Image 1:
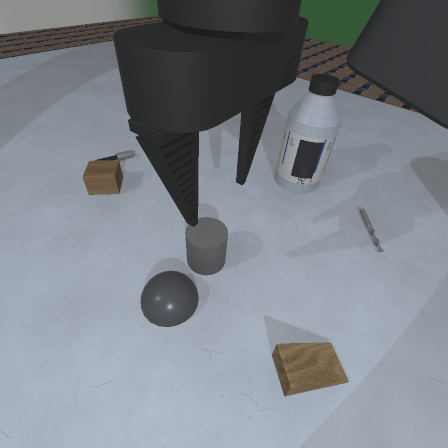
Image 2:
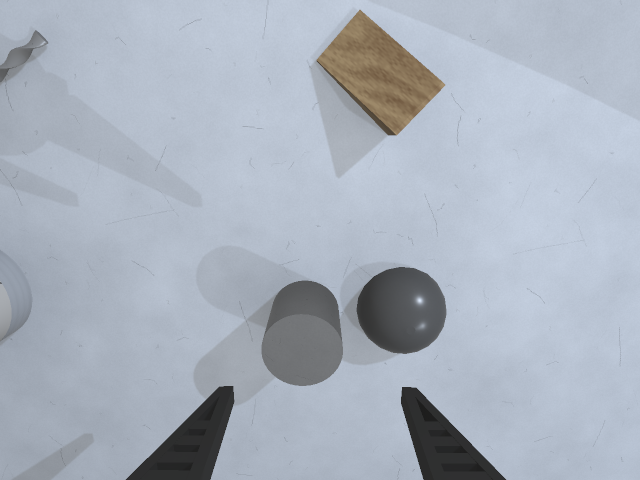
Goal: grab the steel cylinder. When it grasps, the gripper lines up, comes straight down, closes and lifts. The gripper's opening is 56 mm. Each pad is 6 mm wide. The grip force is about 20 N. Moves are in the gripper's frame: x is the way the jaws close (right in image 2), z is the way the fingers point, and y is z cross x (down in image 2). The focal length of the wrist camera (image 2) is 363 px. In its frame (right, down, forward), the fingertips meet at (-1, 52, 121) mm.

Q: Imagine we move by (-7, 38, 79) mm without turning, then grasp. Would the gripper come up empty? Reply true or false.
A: true
